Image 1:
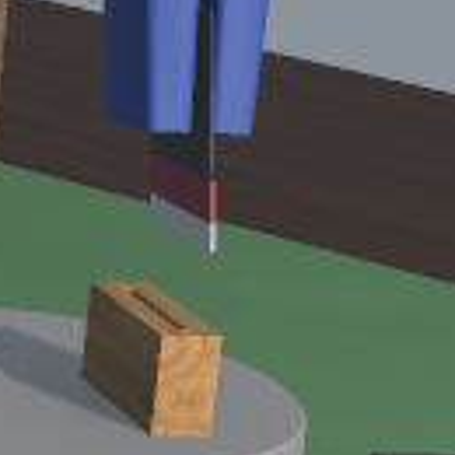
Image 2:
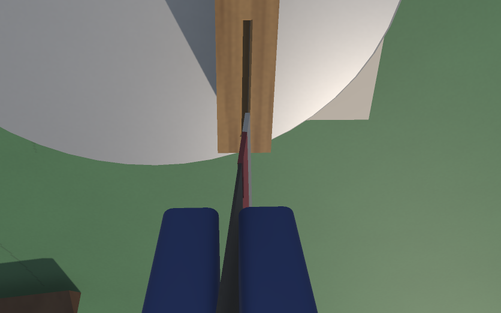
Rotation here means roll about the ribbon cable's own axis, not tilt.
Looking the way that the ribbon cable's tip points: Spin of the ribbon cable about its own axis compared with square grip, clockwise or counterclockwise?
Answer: Counterclockwise
